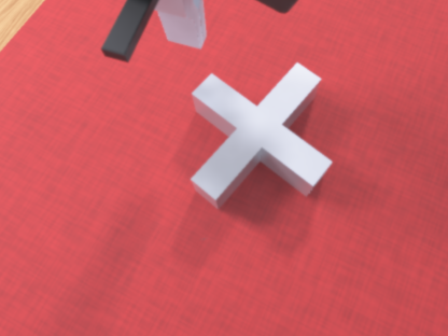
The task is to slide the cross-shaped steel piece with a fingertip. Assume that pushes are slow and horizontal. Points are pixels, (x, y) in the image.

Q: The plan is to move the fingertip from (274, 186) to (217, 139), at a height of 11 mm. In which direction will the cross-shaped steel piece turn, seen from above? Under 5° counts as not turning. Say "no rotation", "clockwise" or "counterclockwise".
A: clockwise
